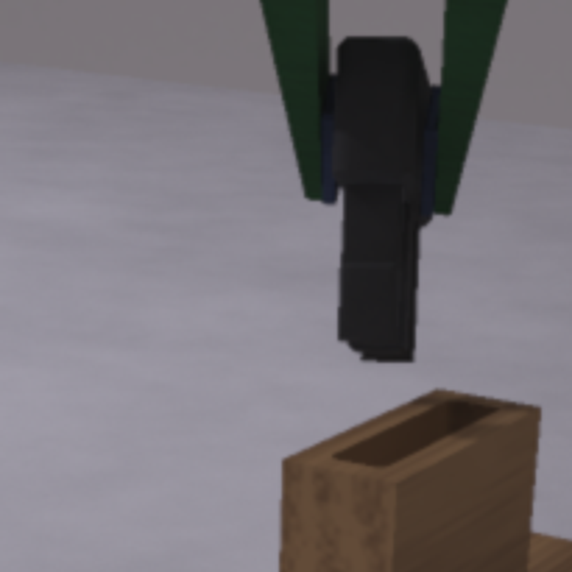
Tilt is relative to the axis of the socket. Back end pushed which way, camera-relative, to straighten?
Toward the camera.
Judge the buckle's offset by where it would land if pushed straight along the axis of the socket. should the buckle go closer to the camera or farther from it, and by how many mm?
closer to the camera, 3.6 mm
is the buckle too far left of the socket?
yes
